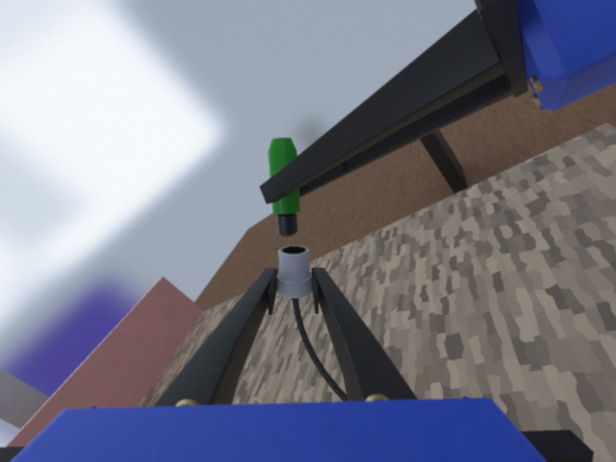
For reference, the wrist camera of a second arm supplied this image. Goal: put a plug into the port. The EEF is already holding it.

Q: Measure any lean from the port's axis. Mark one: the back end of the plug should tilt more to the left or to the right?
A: right

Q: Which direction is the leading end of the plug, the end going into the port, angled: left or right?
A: right

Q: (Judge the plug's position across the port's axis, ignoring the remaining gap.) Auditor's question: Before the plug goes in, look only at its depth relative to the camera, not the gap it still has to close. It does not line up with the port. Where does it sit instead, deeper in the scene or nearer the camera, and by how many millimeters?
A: Deeper in the scene, 17.2 mm

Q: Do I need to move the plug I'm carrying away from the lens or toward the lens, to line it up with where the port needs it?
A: I need to move it toward the lens.

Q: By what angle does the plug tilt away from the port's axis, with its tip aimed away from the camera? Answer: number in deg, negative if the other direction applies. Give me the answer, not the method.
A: -2

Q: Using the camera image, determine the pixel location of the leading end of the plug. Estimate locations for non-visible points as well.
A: [288, 234]

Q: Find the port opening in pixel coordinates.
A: [294, 249]

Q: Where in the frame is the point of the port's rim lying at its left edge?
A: [282, 250]

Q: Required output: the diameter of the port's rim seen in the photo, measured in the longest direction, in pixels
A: 23

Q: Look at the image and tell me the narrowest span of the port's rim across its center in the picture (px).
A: 7

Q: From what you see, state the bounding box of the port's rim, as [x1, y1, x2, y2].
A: [282, 246, 305, 253]

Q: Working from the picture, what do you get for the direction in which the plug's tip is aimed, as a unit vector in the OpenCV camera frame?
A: [0.05, 0.97, 0.23]

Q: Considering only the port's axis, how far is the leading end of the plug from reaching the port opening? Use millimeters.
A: 4.0 mm

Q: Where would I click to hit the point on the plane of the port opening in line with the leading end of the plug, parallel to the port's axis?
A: [288, 240]
